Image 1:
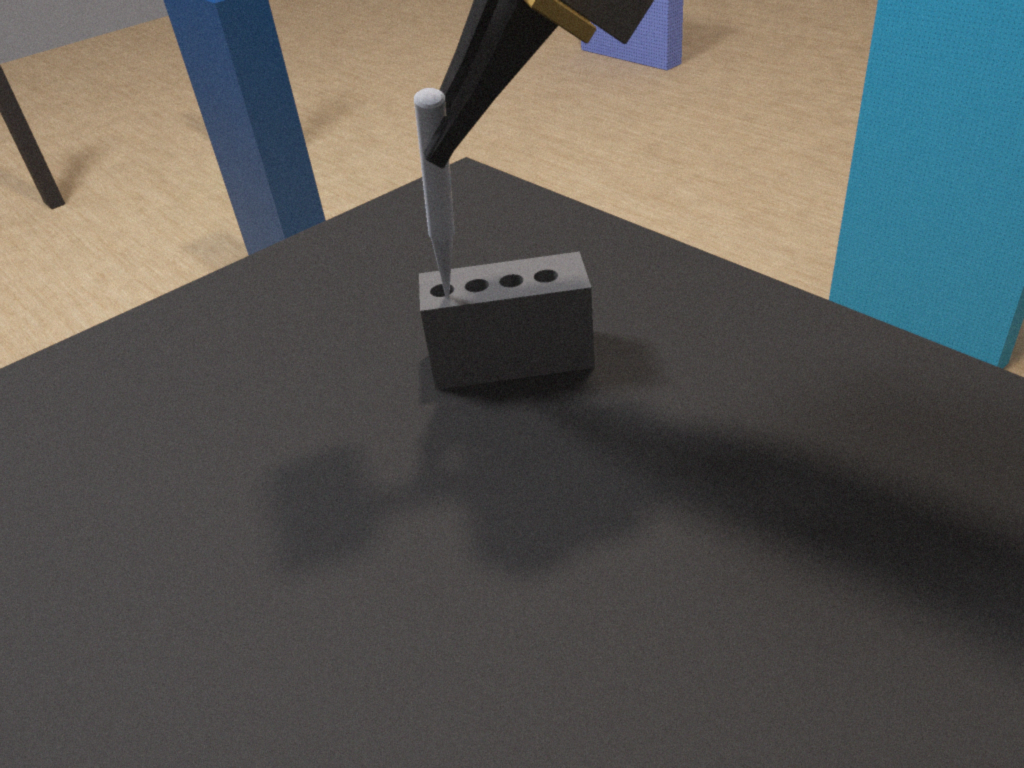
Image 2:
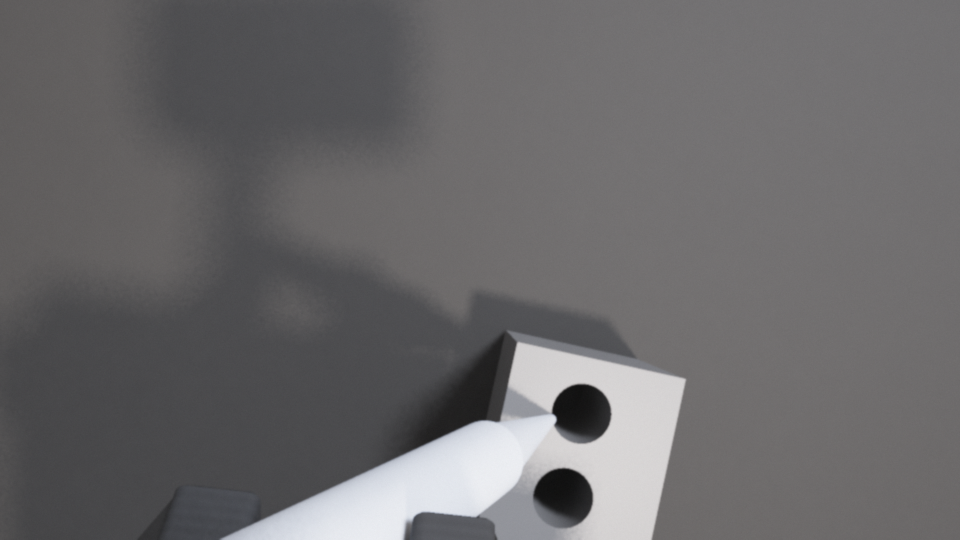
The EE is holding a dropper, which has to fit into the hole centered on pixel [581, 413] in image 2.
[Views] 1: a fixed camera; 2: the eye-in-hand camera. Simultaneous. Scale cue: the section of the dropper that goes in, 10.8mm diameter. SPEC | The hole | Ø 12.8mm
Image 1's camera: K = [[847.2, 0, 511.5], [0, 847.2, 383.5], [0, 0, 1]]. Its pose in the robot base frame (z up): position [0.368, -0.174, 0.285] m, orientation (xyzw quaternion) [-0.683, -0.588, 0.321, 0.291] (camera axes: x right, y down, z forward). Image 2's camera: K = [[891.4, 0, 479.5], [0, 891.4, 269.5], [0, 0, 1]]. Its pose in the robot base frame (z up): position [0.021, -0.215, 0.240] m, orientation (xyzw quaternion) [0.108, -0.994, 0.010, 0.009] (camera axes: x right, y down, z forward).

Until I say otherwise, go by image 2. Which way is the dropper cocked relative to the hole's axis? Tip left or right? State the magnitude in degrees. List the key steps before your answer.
Tip at x=550, y=419
50 mm back along its center line: x=478, y=463
If it were straight, that would be at x=582, y=467
The difference has a component of 102.7 px left
At about 6.42 px/mm, that's 102.7 / 6.42 = 16.0 mm
Its tail end leans asin(16.0 / 50) = 19° that way, so its tip points right
Final answer: right, 19°
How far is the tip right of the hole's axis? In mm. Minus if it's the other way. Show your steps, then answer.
Tip at x=550, y=419, hole at x=581, y=413
Gap along the axis ≈ 0.5 mm
Pushed straight in, it lands at x=550, y=419
Its miss has a component of 31.0 px left
Scale that way ≈ 4.73 px/mm
Offset = 31.0 / 4.73 = 6.6 mm
Final answer: -6.6
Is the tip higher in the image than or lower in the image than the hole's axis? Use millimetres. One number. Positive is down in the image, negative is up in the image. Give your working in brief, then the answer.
Tip at x=550, y=419, hole at x=581, y=413
Gap along the axis ≈ 0.5 mm
Pushed straight in, it lands at x=550, y=419
Its miss has a component of 5.2 px down in the image
Scale that way ≈ 4.75 px/mm
Offset = 5.2 / 4.75 = 1.1 mm
Final answer: 1.1
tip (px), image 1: x=447, y=295
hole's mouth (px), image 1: x=442, y=290
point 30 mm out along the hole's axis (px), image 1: x=433, y=239
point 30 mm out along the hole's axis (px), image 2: x=604, y=437
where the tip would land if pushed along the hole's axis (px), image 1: x=447, y=296
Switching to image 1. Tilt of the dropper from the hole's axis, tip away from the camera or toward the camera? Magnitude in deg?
away, 18°
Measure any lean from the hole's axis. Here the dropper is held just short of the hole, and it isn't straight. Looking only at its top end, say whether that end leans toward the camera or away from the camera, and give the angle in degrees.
Toward the camera, 18°
